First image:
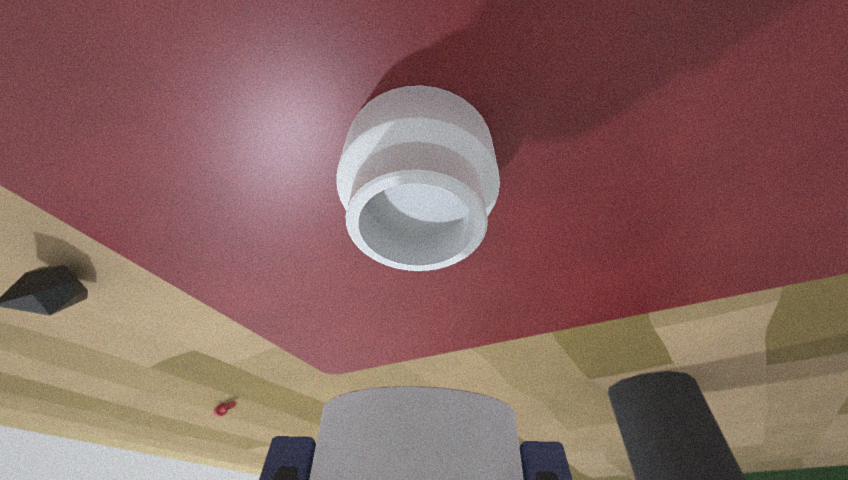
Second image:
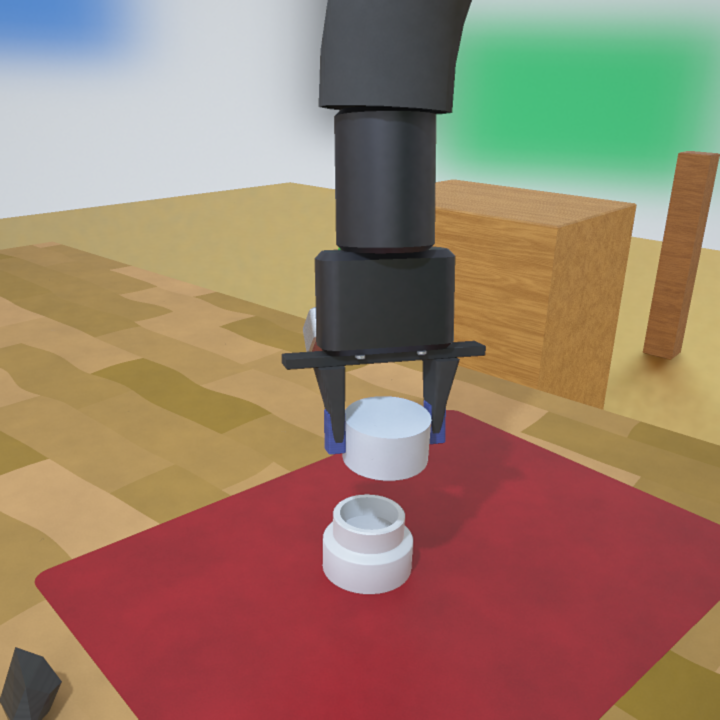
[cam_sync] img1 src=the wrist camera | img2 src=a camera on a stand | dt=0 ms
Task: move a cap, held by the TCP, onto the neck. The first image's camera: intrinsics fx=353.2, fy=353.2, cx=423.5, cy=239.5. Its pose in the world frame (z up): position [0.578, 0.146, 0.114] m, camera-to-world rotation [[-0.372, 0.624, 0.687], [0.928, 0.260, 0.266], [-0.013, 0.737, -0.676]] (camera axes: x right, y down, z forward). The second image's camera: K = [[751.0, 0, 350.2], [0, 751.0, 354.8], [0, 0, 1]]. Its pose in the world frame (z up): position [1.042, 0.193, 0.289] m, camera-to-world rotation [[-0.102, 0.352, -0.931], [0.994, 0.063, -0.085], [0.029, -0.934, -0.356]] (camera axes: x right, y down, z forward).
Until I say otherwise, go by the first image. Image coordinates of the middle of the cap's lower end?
(419,415)
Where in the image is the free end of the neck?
(416,229)
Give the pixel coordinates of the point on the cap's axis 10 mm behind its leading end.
(417,461)
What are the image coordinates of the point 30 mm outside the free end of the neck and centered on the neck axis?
(413,315)
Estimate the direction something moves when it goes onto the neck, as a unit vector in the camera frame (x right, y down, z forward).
[0.01, -0.74, 0.68]
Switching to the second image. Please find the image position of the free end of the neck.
(369,512)
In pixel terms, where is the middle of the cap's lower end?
(385,457)
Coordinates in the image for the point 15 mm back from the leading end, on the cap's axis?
(386,433)
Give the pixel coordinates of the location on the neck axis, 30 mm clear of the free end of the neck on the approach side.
(371,469)
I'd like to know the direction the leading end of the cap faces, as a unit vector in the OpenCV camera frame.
[-0.03, 0.91, 0.41]
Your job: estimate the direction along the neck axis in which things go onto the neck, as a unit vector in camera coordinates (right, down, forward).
[-0.03, 0.93, 0.36]
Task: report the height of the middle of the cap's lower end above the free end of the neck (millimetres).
47.9 mm
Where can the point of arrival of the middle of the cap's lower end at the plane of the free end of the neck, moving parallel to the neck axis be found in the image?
(381,529)
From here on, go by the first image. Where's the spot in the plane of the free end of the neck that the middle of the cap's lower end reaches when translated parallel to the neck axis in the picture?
(422,267)
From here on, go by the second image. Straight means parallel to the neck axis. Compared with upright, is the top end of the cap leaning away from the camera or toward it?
toward
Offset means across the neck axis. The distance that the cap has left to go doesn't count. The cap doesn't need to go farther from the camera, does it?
Yes, it does.
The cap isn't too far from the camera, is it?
No, it isn't.
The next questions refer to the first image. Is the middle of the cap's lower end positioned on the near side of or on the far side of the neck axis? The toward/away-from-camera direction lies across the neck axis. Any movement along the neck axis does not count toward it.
Far side
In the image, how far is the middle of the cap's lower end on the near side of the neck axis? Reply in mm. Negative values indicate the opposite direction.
-18.6
